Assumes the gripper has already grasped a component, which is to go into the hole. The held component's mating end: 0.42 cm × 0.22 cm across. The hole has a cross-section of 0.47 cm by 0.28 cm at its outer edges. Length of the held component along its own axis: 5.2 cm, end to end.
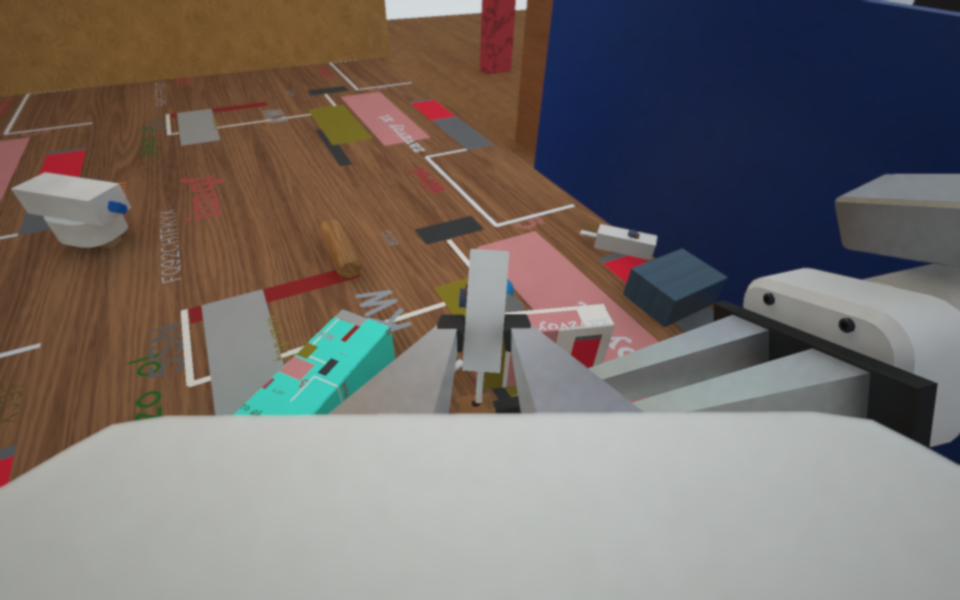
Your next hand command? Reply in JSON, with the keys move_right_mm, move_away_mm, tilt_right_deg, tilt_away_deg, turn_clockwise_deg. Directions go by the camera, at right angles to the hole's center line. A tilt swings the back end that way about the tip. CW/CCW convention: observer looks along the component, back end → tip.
{"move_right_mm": -1.1, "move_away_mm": -0.1, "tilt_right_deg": -10, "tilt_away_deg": -10, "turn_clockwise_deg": -8}
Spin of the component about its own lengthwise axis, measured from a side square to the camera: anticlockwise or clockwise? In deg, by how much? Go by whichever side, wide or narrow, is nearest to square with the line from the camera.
Hard to tell from this view: probably between 25.0° clockwise and 14.0° anticlockwise. A closer look or another angle would help.
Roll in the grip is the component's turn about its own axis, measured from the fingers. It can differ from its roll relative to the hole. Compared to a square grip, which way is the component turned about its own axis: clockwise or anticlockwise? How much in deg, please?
Unclear from this view: somewhere between 20.0° clockwise and 18.0° anticlockwise. I'd look again from closer, or from another side.
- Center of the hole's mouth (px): [475, 403]
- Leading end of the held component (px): [478, 401]
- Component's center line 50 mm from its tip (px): [489, 255]
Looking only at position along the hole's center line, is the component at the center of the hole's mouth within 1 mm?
Yes
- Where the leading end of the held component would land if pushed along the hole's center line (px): [478, 402]
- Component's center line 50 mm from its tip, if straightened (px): [464, 257]
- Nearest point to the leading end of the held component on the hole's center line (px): [475, 401]
